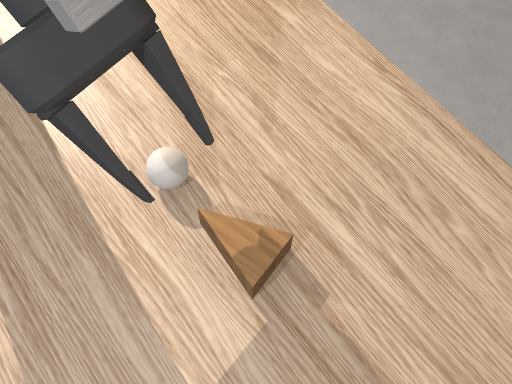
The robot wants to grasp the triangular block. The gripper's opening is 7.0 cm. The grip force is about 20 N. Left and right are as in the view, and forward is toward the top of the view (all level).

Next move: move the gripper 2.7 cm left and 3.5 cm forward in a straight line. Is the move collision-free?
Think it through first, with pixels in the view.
Path of the gripper's tip: (181, 171) to (154, 138)
Height above the table: 9.0 cm to 9.0 cm
Nothing is in the way.
Answer: Yes.
